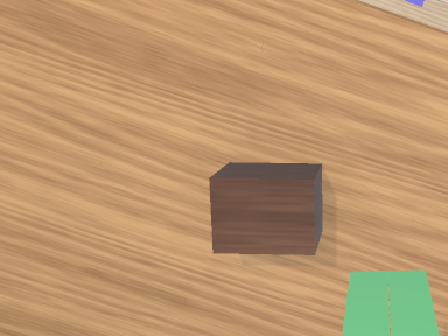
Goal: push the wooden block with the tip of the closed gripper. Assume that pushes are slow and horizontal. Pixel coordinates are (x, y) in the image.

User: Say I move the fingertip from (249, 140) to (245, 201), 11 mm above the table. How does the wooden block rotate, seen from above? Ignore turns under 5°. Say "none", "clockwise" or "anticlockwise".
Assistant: anticlockwise
